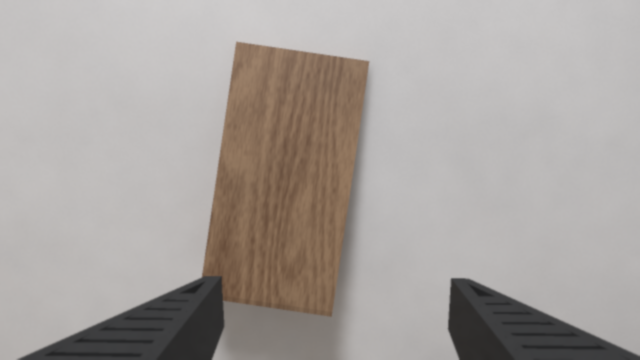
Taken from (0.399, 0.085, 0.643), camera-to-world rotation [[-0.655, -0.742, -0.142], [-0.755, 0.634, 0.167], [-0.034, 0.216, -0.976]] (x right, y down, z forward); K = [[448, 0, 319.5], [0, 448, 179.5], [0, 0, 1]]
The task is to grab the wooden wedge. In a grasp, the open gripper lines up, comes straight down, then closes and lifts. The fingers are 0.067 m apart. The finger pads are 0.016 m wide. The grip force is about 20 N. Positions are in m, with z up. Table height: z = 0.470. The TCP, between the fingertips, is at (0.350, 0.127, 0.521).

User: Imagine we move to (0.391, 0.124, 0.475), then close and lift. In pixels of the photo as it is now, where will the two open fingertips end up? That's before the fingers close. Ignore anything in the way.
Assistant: (184, 164) and (358, 164)

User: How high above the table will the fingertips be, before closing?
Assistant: 0.005 m

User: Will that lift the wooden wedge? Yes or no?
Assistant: Yes
